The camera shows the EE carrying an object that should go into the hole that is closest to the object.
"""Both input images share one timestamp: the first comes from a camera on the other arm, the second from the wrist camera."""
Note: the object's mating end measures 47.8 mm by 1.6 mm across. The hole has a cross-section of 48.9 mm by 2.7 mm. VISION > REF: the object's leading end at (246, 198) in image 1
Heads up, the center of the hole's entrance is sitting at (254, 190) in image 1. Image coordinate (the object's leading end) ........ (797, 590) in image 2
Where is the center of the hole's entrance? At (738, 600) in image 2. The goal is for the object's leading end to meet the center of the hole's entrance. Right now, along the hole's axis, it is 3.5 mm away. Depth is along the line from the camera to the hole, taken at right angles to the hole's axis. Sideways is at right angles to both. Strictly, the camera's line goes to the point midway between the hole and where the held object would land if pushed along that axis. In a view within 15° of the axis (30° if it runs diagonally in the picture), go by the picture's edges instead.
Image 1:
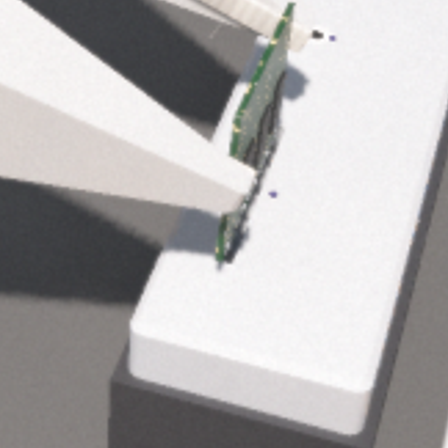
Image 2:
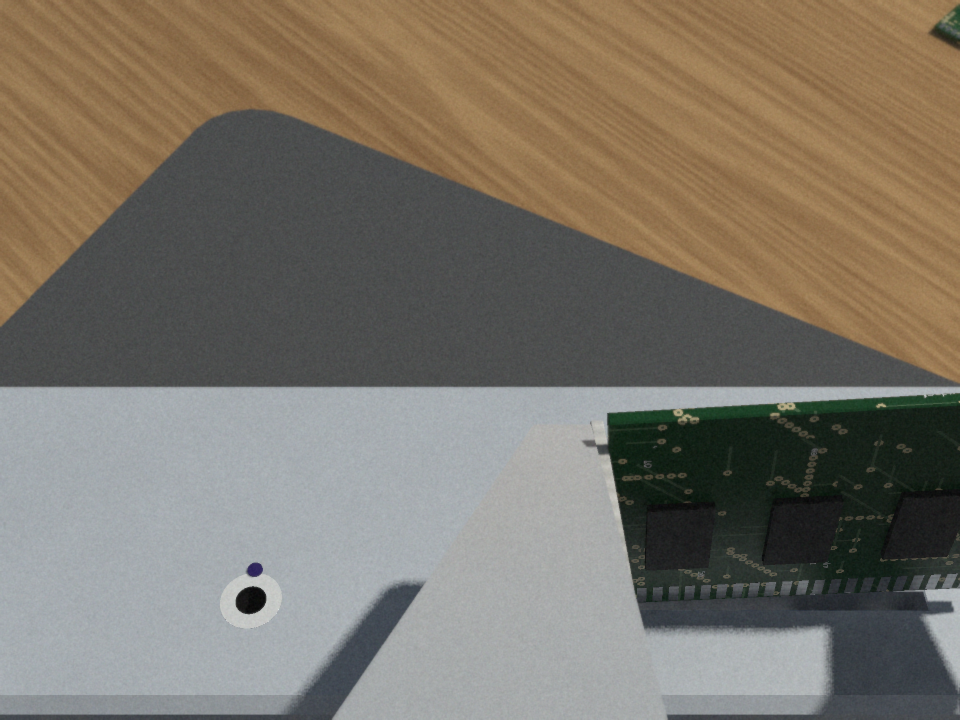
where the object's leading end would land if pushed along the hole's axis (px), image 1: (244, 209)
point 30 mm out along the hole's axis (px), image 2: (787, 469)
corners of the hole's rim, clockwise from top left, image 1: (274, 124), (285, 127), (232, 263), (220, 260)
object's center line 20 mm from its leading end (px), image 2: (819, 504)
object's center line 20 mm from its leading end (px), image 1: (256, 126)
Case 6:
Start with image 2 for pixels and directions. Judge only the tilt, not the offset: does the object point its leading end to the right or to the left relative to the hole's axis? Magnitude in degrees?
5 degrees right
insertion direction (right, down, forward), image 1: [-0.04, 0.75, 0.66]
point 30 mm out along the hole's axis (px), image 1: (266, 89)
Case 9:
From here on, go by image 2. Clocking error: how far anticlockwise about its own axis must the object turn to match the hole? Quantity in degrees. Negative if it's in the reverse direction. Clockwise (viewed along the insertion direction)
0
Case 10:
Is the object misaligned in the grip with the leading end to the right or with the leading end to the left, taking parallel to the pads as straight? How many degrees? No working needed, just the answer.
5 degrees right
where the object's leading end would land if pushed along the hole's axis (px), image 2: (791, 603)
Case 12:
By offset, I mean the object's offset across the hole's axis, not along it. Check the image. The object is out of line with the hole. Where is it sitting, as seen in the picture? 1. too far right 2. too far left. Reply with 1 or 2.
1
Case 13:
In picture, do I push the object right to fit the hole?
No
